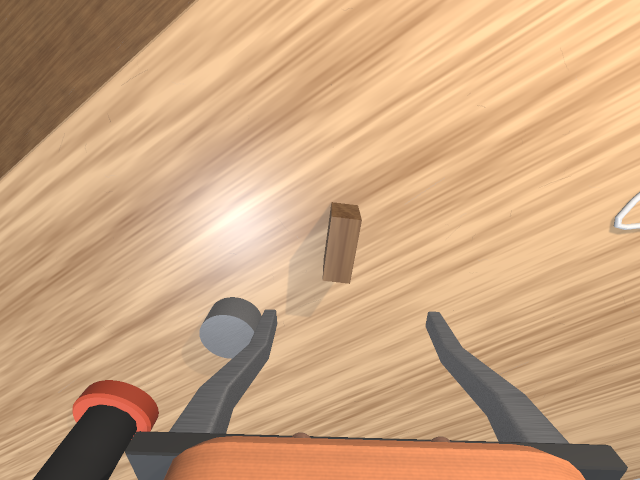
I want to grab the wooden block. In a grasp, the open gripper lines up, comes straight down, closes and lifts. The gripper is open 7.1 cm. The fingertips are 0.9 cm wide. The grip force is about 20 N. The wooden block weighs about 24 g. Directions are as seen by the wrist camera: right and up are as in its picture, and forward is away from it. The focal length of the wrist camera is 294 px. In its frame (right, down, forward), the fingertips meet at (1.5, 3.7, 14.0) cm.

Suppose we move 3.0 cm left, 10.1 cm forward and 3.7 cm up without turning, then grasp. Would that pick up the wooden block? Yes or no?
No

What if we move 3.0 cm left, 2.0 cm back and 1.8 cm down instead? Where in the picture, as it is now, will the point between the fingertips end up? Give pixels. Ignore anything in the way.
(283, 376)

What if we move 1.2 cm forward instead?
(348, 312)

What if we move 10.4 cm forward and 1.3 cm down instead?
(337, 300)

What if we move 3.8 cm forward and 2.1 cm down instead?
(344, 336)

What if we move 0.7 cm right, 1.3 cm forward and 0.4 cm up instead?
(362, 304)

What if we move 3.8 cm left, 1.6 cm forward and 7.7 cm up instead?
(276, 165)

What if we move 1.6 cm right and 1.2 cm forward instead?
(379, 312)

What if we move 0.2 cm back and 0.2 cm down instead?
(351, 324)
